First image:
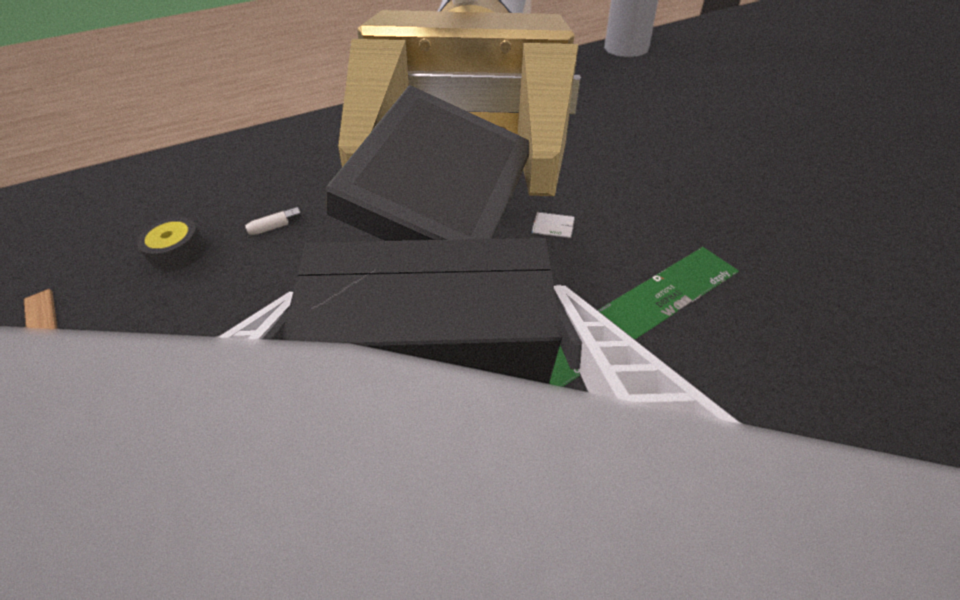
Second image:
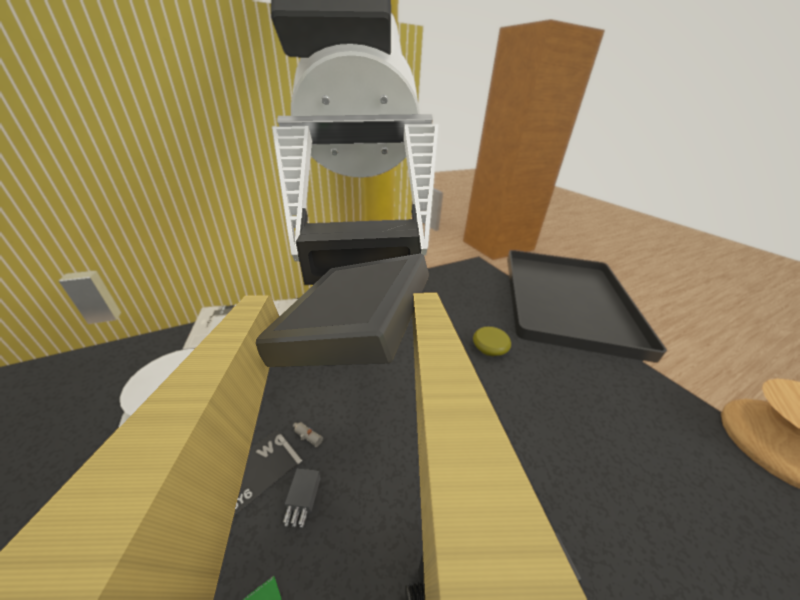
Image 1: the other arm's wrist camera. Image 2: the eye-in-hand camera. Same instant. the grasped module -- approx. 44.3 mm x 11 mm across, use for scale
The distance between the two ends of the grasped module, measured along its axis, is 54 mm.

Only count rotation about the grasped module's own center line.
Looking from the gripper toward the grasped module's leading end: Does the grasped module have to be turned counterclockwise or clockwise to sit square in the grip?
clockwise
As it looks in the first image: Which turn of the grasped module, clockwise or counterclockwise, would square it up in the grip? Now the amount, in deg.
16 degrees counterclockwise
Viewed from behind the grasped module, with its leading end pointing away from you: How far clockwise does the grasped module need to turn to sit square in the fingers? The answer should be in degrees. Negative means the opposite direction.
16
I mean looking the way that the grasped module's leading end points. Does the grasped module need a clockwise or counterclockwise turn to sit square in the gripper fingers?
clockwise
